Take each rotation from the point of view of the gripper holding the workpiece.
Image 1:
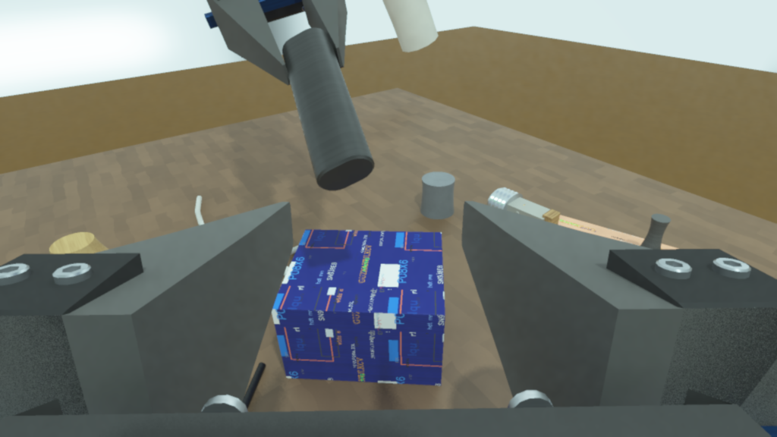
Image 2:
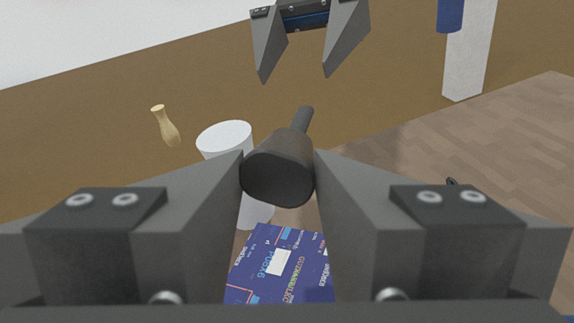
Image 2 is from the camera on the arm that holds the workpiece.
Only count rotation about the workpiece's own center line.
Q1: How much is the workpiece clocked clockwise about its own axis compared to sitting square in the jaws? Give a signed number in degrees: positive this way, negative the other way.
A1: 18
